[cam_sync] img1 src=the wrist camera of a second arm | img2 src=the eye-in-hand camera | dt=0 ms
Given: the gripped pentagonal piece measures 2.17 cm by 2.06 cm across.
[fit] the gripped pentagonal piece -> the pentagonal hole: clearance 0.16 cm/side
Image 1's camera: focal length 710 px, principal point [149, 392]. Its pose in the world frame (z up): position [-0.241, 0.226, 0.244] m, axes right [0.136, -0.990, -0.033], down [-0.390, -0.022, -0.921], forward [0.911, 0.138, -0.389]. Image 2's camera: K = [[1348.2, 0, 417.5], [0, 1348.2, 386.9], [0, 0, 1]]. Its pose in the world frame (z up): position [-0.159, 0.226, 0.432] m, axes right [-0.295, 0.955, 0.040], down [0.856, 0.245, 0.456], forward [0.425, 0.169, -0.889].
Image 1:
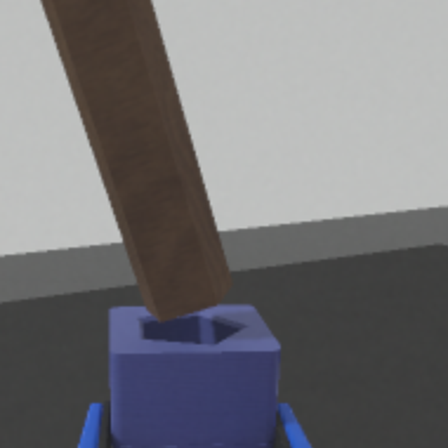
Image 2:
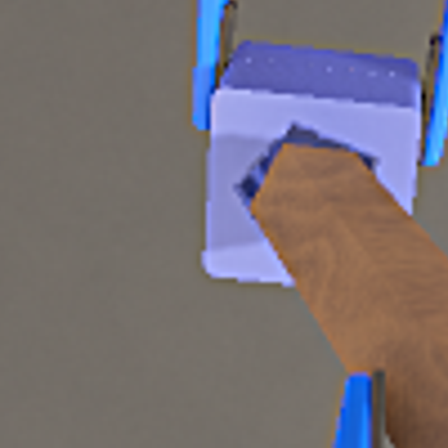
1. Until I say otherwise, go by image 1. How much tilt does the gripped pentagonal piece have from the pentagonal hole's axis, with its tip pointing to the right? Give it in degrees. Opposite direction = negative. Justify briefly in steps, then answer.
Tip at [189, 301]
50 mm back along its center line: [119, 81]
If it were straight, that would be at [193, 68]
The difference has a component of 73.9 px to the left
At about 4.8 px/mm, that's 73.9 / 4.8 = 15.4 mm
Its rear end leans asin(15.4 / 50) = 18° that way, so its tip points to the right
=> 18

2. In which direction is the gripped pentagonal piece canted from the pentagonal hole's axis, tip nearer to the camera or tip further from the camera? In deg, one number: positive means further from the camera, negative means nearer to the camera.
2

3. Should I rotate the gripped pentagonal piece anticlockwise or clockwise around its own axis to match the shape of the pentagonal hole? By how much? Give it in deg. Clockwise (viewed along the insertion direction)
12° clockwise
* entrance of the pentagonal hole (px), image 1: [188, 326]
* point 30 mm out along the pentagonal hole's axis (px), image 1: [190, 199]
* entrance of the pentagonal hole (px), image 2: [310, 194]
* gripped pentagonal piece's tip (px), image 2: [309, 196]
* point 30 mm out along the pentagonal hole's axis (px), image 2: [299, 253]
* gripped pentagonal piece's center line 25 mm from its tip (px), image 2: [347, 248]
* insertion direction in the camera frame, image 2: [-0.01, -0.45, 0.89]
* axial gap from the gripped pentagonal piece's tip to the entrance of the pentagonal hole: 6.9 mm
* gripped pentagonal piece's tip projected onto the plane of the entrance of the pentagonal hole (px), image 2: [312, 184]
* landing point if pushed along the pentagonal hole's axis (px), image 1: [188, 329]
